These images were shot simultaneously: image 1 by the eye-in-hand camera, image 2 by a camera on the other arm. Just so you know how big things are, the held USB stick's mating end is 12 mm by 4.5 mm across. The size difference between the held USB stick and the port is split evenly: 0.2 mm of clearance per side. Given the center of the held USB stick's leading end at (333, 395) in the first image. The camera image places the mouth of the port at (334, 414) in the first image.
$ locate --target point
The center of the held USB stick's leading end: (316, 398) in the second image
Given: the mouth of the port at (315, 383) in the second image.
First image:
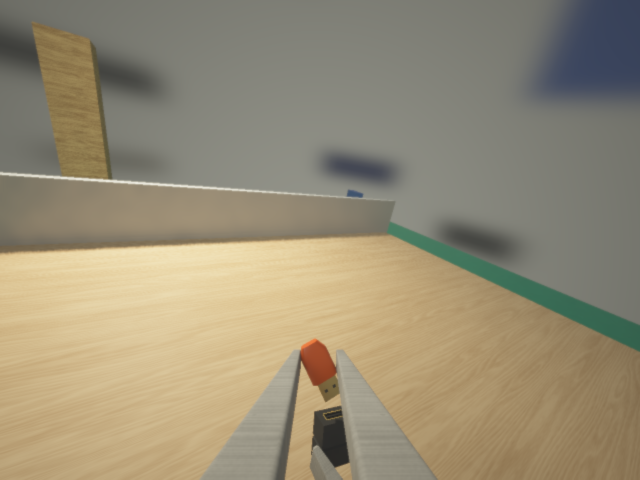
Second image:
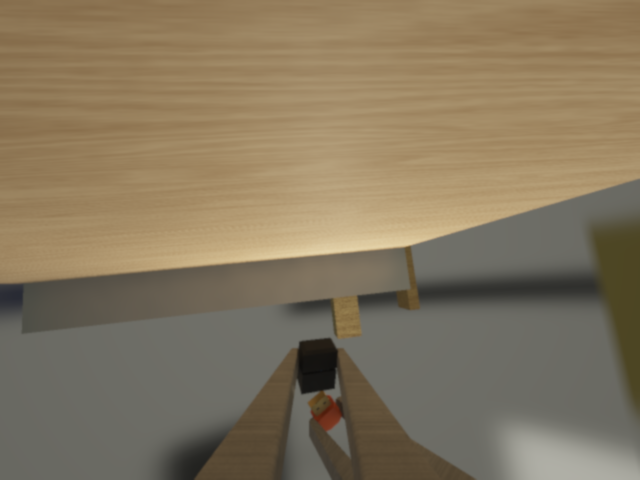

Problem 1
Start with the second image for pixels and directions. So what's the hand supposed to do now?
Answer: Swing the held USB stick's back end 21° left and 21° closer to the camera, pivoting on its leading end. Roll it 13° counterclockwise, as seen from its back end. Shift the held USB stick 1.5 mm left and 0.5 mm closer to the camera. Then guide it straight in.
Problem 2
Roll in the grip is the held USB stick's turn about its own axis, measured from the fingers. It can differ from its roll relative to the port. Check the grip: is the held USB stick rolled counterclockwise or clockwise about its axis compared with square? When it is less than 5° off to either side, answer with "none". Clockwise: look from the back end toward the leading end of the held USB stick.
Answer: counterclockwise
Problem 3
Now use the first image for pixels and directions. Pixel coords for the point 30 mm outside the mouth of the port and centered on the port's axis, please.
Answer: (338, 363)
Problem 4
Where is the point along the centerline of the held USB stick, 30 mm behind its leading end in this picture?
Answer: (311, 349)
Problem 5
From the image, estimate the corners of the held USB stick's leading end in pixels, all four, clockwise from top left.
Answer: (323, 398), (341, 388), (343, 391), (325, 402)
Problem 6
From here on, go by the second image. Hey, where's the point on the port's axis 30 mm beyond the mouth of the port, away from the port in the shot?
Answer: (312, 422)
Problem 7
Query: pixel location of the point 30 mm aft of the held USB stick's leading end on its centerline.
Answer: (330, 419)
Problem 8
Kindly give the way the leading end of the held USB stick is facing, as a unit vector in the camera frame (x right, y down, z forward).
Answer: [-0.32, -0.79, -0.51]
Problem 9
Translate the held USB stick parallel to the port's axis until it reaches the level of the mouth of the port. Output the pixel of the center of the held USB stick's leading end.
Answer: (317, 382)
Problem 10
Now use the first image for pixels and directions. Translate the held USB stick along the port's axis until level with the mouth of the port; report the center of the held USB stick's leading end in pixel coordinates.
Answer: (332, 415)
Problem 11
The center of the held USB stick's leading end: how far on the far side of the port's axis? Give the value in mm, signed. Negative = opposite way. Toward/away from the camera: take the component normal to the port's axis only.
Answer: -0.8
